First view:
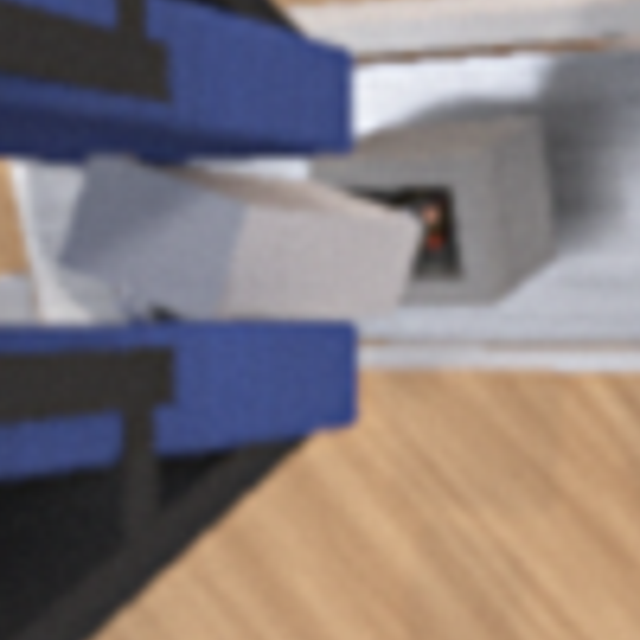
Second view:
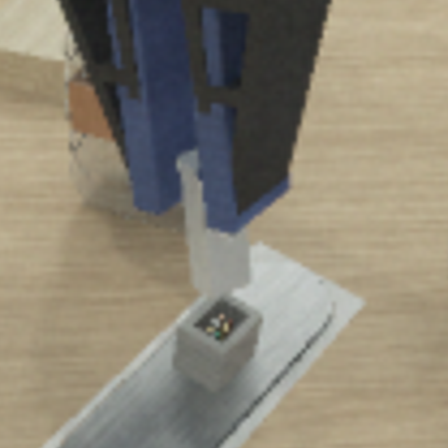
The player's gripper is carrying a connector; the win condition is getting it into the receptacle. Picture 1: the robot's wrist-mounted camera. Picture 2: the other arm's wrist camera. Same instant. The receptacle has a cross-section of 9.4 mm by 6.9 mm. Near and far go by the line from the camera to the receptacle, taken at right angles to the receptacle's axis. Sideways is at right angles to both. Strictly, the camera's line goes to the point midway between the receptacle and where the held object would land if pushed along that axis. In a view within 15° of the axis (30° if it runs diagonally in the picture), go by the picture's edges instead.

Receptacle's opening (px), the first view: [398, 234]
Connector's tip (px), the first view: [353, 247]
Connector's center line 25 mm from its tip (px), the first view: [171, 237]
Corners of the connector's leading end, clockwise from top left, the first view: [311, 180], [426, 223], [396, 315], [282, 270]
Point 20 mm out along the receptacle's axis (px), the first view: [258, 320]
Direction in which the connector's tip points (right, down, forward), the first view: [0.43, -0.04, 0.90]
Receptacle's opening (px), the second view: [221, 319]
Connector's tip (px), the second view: [222, 286]
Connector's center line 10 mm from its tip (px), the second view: [218, 239]
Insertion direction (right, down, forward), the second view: [-0.13, 0.73, 0.67]
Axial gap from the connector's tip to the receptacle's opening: 7.9 mm
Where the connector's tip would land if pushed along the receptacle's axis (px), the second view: [217, 314]
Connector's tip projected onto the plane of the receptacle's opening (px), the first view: [404, 216]

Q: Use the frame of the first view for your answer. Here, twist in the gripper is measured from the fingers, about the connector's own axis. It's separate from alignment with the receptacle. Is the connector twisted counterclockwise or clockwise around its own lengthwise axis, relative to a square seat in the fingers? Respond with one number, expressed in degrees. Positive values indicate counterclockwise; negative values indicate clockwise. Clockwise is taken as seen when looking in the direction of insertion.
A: -20

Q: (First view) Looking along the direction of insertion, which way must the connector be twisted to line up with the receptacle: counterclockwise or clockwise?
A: counterclockwise

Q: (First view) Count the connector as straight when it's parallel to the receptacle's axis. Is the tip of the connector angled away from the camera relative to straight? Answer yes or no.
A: yes

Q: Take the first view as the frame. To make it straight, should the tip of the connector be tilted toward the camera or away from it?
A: The tip should be tilted 12° toward the camera.

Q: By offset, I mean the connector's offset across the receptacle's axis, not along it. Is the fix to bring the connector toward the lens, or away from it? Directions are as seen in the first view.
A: Away from the lens, 1.2 mm.

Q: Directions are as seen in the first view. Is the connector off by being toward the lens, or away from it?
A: Toward the lens, 1.2 mm.
